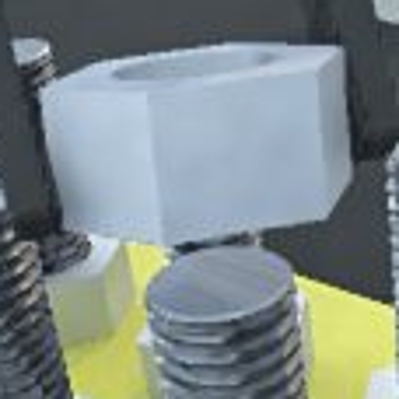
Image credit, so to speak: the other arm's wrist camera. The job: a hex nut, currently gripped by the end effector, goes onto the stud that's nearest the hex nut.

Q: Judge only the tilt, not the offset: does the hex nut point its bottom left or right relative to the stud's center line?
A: left
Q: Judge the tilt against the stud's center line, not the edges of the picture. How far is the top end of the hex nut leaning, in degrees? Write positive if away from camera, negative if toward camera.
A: +11°
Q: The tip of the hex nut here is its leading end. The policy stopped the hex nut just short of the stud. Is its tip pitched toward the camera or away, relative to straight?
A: Its tip is pitched toward the camera.
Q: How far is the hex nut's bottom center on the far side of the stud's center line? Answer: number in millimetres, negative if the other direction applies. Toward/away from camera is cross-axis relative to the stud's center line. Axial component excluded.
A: -2
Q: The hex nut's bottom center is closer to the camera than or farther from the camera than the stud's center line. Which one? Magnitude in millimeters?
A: closer, 2 mm
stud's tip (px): [218, 279]
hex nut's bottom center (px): [209, 202]
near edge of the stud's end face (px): [223, 314]
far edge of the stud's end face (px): [213, 247]
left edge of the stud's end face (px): [148, 290]
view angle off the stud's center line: 61 deg
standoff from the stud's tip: 14 mm
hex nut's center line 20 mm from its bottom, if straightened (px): [191, 74]
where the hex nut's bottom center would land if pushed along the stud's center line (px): [221, 286]
